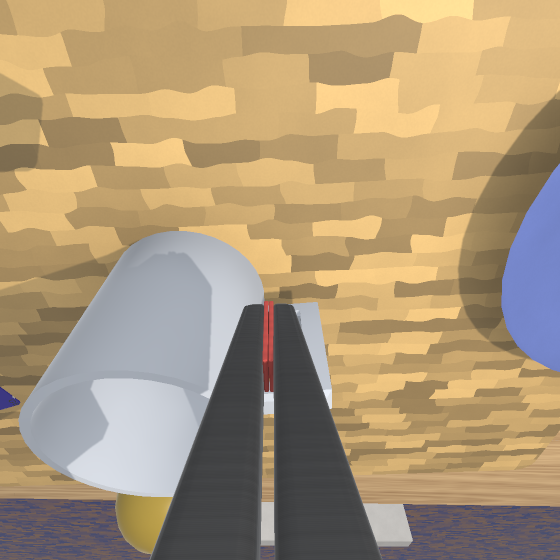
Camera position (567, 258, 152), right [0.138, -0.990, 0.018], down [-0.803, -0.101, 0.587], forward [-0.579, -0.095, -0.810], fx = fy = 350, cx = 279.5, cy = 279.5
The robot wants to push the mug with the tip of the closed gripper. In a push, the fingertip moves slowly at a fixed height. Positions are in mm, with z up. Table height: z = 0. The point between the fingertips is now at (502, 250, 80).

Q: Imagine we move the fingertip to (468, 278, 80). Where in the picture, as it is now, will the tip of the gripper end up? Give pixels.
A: (172, 385)

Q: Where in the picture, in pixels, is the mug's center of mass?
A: (188, 343)

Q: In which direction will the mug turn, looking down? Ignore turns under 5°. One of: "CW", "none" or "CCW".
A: CCW

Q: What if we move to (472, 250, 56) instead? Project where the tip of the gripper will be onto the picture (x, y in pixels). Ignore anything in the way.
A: (260, 333)

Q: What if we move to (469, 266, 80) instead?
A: (208, 387)

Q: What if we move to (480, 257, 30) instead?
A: (247, 274)

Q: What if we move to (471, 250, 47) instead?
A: (260, 319)
